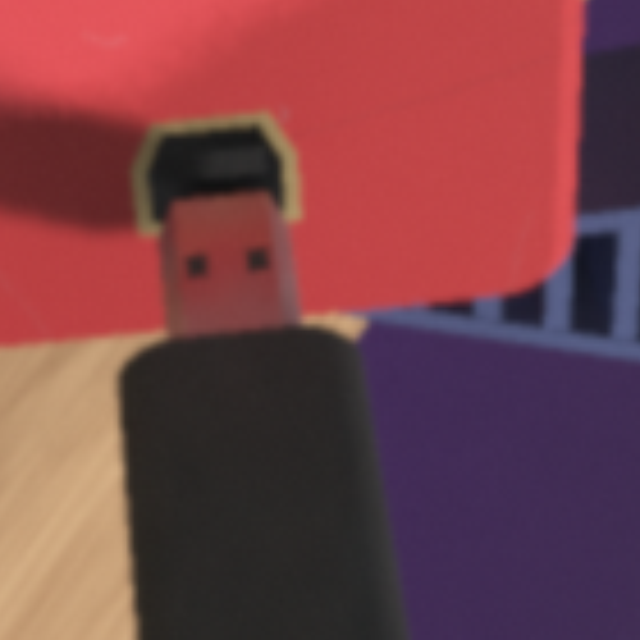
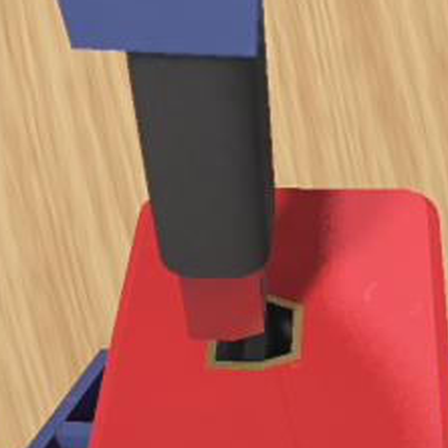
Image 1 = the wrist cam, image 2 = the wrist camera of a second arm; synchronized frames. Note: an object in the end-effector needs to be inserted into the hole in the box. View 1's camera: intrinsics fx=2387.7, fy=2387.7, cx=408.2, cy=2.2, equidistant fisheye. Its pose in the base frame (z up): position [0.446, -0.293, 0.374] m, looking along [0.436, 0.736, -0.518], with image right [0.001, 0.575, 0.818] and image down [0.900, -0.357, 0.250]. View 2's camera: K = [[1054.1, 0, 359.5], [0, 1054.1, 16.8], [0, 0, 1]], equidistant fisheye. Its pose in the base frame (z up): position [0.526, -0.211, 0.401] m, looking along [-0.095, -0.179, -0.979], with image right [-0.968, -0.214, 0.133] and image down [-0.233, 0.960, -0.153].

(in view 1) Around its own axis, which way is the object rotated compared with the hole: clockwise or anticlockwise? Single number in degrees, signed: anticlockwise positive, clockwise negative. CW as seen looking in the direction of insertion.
0

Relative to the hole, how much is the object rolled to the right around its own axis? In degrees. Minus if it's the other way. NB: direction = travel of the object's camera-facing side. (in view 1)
0

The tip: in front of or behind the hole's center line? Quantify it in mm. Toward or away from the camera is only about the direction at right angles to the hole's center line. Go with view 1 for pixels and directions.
2.4 mm behind

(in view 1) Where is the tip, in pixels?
(223, 236)

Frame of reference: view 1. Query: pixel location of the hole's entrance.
(215, 173)

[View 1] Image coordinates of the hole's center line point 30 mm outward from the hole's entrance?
(261, 569)

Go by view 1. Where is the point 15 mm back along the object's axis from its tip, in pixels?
(245, 425)

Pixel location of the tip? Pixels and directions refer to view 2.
(229, 311)

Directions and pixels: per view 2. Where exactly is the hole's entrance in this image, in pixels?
(255, 330)

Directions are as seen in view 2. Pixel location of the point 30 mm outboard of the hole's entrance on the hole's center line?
(232, 99)

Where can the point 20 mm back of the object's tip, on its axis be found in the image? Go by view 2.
(211, 162)

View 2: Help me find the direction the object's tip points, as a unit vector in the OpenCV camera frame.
[0.00, 0.84, 0.55]

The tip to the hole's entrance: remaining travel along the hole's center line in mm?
3.1 mm

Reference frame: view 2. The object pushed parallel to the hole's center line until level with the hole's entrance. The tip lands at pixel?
(232, 331)

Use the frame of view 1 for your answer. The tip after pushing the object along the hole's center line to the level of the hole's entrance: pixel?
(219, 200)
